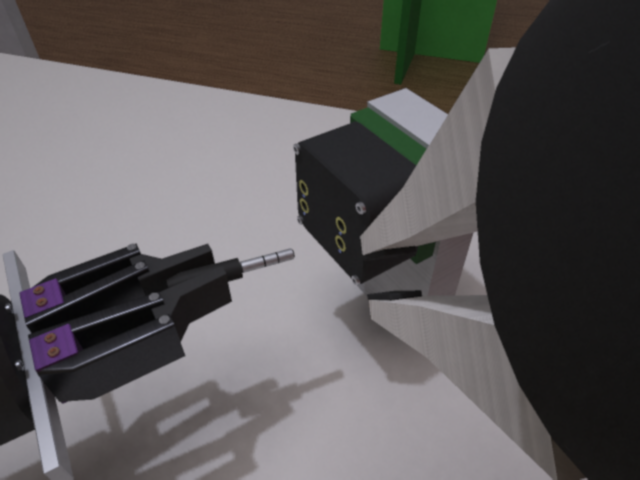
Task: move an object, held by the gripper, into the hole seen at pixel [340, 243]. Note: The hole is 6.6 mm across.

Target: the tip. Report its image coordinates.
(293, 253)
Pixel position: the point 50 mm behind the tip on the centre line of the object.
(202, 277)
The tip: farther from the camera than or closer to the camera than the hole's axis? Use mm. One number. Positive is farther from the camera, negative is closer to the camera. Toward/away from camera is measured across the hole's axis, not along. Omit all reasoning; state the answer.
+1.0
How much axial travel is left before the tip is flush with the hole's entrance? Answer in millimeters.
27.5 mm
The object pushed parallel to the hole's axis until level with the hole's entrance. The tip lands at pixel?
(335, 233)
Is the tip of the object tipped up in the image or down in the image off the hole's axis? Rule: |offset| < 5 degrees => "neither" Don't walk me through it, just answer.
down
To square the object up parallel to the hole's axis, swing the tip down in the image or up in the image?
up
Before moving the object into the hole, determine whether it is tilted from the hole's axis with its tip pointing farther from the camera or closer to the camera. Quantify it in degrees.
closer, 5 degrees
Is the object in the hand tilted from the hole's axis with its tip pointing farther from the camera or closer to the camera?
closer
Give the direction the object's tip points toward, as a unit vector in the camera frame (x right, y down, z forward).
[0.92, -0.24, 0.30]
